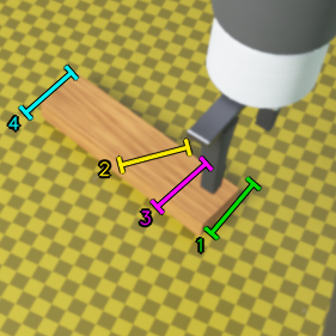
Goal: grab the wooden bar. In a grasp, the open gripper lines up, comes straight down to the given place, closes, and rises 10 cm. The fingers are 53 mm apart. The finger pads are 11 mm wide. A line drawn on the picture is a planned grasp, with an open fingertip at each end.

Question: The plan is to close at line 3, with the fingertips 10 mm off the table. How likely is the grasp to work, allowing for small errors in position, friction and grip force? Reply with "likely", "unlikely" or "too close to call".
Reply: likely
